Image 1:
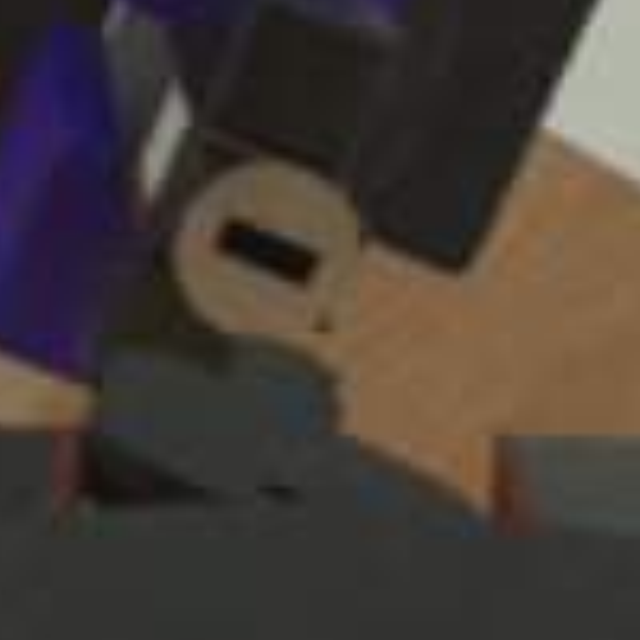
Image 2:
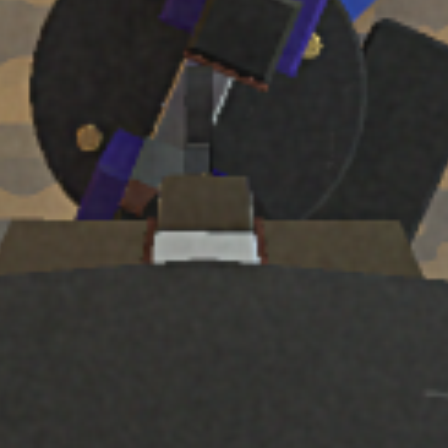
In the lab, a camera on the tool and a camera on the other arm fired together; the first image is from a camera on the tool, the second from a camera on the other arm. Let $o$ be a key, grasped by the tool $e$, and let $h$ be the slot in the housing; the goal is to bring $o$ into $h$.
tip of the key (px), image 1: x=287, y=364
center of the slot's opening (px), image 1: x=267, y=252
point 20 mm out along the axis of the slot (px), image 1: x=294, y=325
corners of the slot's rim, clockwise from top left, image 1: x=227, y=214, x=323, y=254, x=306, y=290, x=211, y=250
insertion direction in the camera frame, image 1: [-0.09, -0.20, 0.98]
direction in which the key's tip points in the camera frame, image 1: [0.02, -0.15, 0.99]
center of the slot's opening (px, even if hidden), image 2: x=204, y=241
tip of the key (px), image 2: x=198, y=182
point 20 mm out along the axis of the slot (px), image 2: x=205, y=191
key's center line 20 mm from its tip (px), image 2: x=199, y=162
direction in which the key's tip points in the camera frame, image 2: [-0.01, 0.06, -1.00]
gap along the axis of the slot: 28.0 mm
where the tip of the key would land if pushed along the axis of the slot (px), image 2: x=196, y=251
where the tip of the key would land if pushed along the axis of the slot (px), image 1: x=250, y=256
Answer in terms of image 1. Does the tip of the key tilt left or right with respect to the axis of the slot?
right
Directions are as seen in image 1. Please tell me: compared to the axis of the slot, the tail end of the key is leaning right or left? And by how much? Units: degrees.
left, 6 degrees
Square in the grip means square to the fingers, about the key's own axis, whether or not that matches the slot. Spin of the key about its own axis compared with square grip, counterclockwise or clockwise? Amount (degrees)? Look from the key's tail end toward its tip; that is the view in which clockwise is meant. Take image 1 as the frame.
clockwise, 23 degrees
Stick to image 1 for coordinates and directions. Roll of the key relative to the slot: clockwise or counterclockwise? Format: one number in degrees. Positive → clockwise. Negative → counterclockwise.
0
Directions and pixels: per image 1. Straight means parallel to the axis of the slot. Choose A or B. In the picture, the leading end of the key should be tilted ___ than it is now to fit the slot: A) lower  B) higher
B
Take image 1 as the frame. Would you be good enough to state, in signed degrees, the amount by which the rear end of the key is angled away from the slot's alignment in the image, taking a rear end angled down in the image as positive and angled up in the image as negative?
-3°
